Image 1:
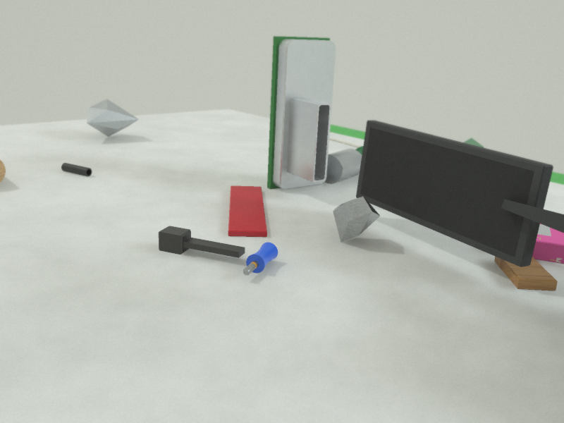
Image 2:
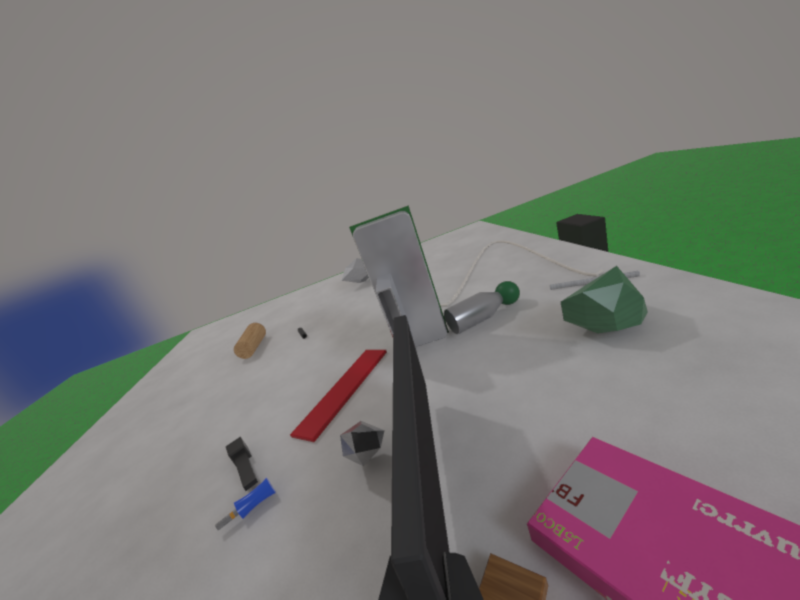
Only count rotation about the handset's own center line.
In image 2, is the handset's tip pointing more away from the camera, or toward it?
away
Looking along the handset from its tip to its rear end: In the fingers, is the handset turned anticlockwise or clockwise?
clockwise
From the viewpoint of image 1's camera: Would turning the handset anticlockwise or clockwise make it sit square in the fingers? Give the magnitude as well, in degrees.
clockwise, 15°
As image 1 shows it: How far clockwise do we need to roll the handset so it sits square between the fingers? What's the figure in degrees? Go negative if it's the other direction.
15
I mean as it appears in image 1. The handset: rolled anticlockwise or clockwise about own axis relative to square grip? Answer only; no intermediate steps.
anticlockwise
